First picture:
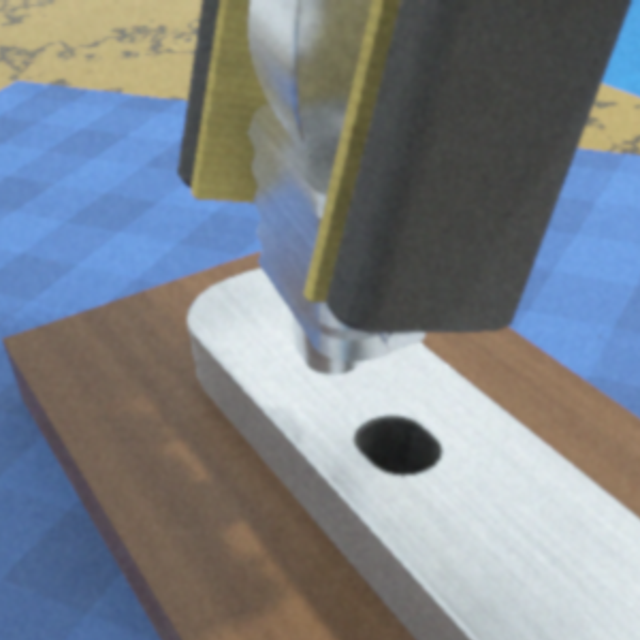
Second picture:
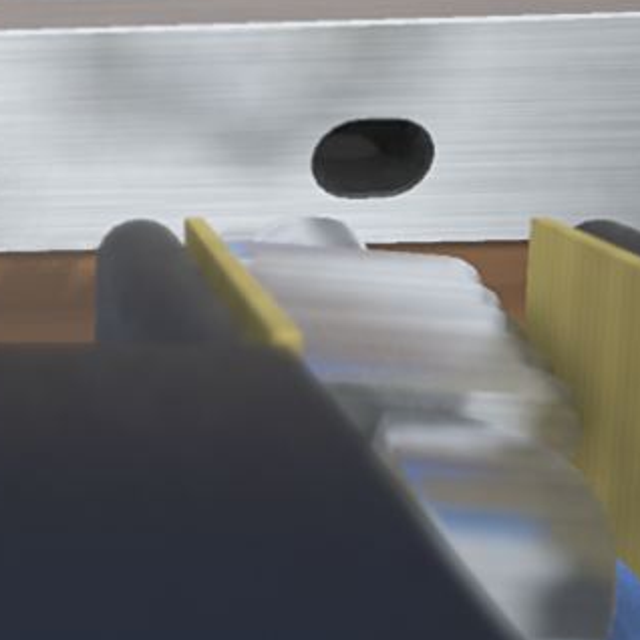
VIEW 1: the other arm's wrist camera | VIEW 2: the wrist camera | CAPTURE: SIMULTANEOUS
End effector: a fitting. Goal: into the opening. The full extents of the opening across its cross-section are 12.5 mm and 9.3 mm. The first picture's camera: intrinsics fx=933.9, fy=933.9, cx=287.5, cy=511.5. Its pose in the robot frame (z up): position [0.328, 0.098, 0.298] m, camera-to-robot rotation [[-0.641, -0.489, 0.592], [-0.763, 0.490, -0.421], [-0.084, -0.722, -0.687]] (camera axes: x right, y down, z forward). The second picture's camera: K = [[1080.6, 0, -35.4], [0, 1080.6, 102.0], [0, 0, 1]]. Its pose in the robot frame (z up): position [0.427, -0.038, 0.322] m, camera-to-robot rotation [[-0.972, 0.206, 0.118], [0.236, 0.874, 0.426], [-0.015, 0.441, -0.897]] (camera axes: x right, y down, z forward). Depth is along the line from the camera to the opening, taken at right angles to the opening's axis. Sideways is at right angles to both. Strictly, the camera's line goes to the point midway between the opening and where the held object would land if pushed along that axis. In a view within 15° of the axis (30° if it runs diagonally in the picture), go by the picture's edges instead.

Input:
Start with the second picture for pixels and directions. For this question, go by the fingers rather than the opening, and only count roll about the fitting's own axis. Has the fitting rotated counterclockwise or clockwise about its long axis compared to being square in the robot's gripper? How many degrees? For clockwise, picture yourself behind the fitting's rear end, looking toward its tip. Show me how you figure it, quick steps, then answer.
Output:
Across its tip, its midline runs from x=252, y=245 to x=353, y=252
Square in the fingers, that would run from x=251, y=250 to x=355, y=247
So it's rolled about 7° clockwise
So: 7 degrees clockwise

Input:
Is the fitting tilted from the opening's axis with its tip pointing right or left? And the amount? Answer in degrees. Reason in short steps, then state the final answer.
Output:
Tip at x=303, y=249
30 mm back along its center line: x=423, y=457
If it were straight, that would be at x=404, y=463
The difference has a component of 19.3 px right
At about 13.03 px/mm, that's 19.3 / 13.03 = 1.5 mm
Its rear end leans asin(1.5 / 30) = 3° that way, so its tip points left
So: 3 degrees left

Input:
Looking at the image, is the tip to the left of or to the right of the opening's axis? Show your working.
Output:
Tip at x=303, y=249, opening at x=372, y=159
Gap along the axis ≈ 11.2 mm
Pushed straight in, it lands at x=277, y=193
Its miss has a component of 99.9 px left
Scale that way ≈ 9.23 px/mm
Offset = 99.9 / 9.23 = 10.8 mm
So: left

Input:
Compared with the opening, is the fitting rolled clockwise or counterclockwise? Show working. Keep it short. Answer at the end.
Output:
Across its tip, its midline runs from x=252, y=245 to x=353, y=252
Matched to the opening, that would run from x=251, y=251 to x=355, y=246
So it's rolled about 8° clockwise
So: clockwise

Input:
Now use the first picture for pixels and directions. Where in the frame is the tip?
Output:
x=328, y=350

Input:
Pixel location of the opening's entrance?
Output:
x=397, y=444

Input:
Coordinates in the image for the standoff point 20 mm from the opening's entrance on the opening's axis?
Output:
x=396, y=316

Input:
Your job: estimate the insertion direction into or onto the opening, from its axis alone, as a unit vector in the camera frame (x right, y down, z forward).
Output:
[0.08, 0.72, 0.69]

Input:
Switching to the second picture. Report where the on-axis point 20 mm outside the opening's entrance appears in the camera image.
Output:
x=440, y=262

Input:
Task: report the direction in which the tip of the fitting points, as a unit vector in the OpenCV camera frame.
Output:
[-0.03, -0.42, 0.91]

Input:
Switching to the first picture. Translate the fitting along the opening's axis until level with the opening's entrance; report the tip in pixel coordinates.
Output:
x=333, y=417

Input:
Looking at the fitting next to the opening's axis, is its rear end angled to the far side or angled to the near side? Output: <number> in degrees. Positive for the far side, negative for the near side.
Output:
-2

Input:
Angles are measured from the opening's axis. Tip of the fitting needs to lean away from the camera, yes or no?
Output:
No
